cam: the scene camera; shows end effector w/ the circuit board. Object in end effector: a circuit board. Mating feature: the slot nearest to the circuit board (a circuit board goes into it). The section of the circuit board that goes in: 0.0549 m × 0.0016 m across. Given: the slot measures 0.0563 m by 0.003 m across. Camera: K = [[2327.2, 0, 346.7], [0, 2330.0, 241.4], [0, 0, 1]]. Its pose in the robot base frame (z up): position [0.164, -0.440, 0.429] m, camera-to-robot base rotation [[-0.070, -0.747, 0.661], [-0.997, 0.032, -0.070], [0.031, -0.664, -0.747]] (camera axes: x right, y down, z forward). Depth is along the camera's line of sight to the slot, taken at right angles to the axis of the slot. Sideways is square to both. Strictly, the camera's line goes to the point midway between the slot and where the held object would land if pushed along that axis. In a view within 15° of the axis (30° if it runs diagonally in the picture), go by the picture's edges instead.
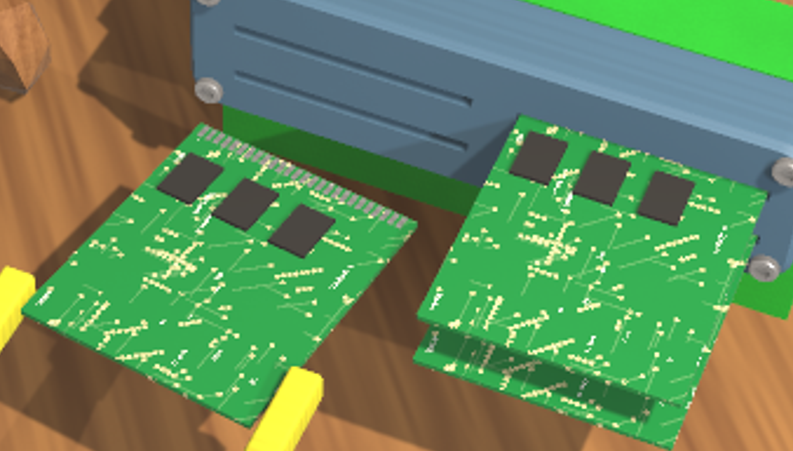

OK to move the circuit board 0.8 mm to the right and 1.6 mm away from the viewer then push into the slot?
No. Tilt the circuit board's back end 9 degrees to the right, pivoting on its leading end. Then make that move, and push it straight in.

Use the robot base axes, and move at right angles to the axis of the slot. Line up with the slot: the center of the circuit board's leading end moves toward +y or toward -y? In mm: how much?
-y, 0.2 mm

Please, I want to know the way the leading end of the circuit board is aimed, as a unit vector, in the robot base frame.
[0.82, -0.57, -0.05]

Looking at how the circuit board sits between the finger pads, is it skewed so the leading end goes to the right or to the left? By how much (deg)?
right, 8 degrees

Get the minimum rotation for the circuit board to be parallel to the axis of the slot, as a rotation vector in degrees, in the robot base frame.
[-1, -2, 8]

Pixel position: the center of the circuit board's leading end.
(307, 173)

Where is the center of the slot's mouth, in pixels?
(349, 110)

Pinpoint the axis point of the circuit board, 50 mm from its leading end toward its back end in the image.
(178, 317)

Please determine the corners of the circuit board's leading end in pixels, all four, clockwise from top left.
(204, 123), (415, 220), (414, 225), (204, 128)

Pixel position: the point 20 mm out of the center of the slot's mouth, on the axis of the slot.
(313, 170)

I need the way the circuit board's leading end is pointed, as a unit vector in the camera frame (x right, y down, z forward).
[0.51, -0.60, 0.62]

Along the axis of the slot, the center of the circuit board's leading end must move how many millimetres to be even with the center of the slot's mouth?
23.0 mm

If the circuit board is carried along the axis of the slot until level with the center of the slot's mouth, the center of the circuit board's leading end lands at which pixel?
(348, 104)

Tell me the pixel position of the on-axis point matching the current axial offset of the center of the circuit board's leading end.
(308, 179)

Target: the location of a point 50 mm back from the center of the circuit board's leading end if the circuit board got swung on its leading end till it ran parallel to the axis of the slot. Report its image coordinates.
(210, 337)

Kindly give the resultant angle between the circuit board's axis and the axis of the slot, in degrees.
9 degrees
